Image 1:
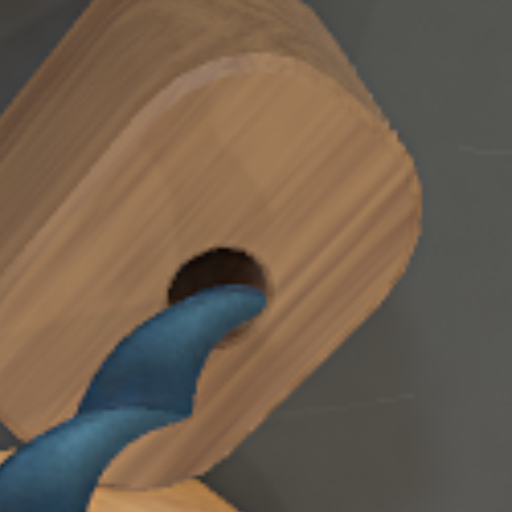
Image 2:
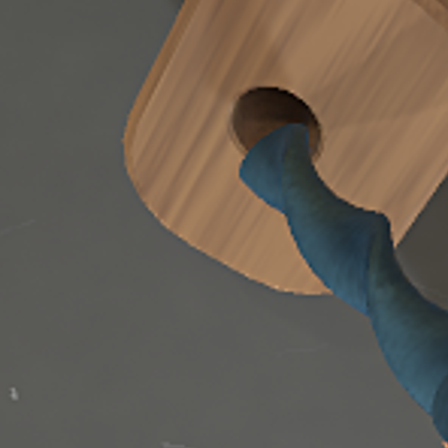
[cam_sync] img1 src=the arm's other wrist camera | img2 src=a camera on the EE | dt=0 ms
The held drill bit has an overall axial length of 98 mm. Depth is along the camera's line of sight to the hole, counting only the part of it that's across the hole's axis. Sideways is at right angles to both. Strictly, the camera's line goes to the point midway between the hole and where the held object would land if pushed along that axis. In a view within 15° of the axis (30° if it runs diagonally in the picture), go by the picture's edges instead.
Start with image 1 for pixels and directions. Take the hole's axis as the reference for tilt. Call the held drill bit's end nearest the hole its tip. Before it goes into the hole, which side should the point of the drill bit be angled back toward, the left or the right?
It should be angled back toward the left.

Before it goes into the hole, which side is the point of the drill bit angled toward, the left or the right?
It's angled toward the right.

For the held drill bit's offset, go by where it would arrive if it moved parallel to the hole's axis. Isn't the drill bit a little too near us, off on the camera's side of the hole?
Yes

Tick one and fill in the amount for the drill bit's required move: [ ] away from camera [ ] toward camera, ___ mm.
Away from camera, 1 mm

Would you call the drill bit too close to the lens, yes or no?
Yes
